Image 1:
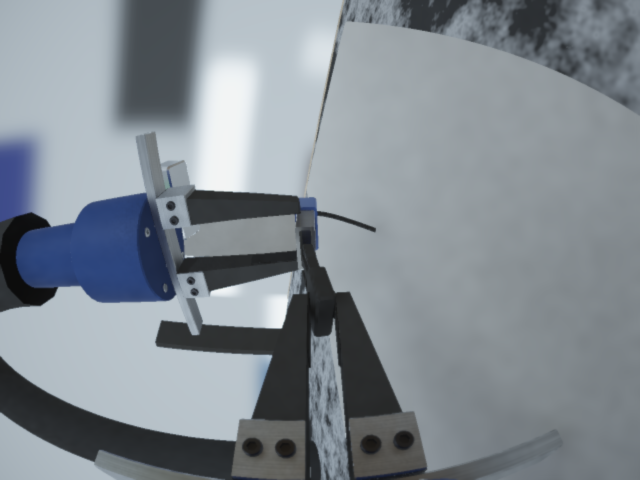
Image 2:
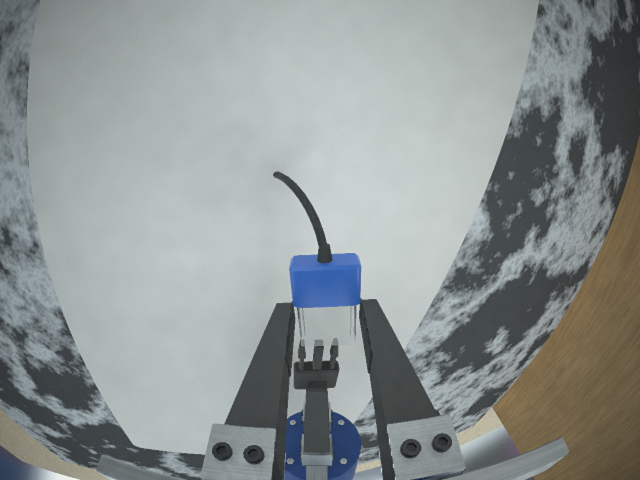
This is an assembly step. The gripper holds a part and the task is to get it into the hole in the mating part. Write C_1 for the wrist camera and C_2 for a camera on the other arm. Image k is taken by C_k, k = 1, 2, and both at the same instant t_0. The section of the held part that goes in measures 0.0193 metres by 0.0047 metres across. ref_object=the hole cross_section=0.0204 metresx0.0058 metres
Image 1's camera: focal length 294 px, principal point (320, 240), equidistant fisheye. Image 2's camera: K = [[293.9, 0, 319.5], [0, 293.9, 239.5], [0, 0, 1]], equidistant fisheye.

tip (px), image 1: (306, 258)
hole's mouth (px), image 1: (306, 249)
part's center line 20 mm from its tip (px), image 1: (314, 285)
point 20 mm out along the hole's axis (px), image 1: (305, 271)
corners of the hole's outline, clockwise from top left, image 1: (298, 230), (310, 230), (313, 266), (301, 267)
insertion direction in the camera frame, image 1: [-0.02, -0.45, 0.89]
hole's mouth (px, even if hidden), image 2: (328, 338)
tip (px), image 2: (319, 342)
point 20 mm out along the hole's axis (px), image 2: (329, 368)
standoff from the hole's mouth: 2.3 mm
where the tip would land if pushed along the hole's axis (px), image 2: (319, 339)
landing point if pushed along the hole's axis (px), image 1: (306, 256)

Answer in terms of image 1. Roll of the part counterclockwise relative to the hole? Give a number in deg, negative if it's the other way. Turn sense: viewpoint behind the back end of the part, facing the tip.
-5

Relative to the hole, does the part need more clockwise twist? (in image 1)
No.

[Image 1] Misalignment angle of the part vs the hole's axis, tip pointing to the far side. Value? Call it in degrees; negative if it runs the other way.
-6

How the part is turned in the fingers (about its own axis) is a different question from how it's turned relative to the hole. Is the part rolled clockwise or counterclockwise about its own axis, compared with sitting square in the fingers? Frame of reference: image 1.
clockwise

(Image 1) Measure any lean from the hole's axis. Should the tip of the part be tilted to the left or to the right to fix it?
The tip should be tilted to the right.

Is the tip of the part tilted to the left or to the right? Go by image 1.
The tip is tilted to the left.

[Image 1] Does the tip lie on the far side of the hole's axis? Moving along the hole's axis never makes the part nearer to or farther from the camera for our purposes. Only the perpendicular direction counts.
yes

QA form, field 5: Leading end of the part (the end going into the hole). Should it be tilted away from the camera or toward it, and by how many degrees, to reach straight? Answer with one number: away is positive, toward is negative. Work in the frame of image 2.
11°

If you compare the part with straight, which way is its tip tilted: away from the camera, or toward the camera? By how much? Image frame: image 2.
Toward the camera, 11 degrees

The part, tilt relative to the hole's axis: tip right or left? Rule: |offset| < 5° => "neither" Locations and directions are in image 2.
right

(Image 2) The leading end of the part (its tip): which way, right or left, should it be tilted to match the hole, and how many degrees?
Left, 6°
